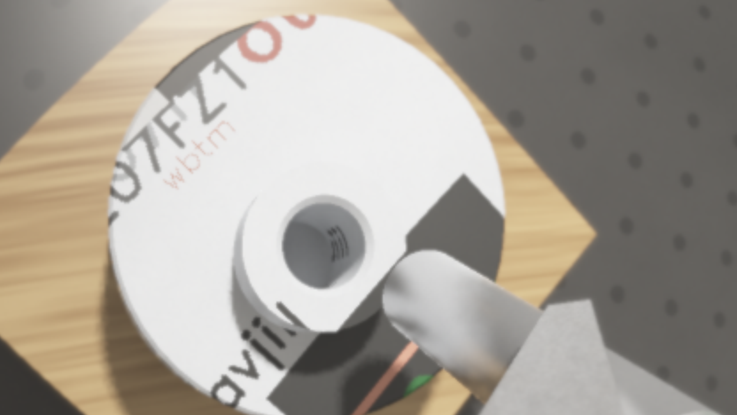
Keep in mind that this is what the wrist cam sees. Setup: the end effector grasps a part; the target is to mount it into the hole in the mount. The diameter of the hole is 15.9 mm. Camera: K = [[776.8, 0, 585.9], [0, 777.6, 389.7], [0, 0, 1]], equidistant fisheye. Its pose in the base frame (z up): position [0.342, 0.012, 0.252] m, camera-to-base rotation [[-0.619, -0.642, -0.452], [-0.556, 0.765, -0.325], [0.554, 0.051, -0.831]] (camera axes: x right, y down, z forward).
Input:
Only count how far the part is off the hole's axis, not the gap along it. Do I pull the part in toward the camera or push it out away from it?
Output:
Pull it in toward the camera, 10.7 mm.

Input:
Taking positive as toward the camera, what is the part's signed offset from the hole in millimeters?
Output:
-10.7 mm

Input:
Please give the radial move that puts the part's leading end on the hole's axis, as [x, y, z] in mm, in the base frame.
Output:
[16.1, 3.0, 0.0]

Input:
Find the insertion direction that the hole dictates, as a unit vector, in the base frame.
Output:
[0.00, 0.00, -1.00]

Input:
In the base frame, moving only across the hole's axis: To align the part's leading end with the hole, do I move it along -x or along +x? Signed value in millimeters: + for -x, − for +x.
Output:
-16.1

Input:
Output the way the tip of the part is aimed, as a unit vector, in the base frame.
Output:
[0.26, -0.22, -0.94]

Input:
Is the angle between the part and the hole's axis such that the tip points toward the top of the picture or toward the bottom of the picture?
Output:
up

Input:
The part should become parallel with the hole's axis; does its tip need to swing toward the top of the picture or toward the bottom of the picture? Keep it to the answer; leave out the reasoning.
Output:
down
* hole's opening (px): [326, 245]
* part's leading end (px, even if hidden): [419, 290]
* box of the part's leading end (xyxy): [389, 259, 448, 320]
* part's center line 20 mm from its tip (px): [471, 327]
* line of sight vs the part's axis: 29°
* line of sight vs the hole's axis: 16°
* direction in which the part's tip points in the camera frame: [-0.56, -0.38, 0.73]
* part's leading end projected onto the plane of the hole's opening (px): [398, 294]
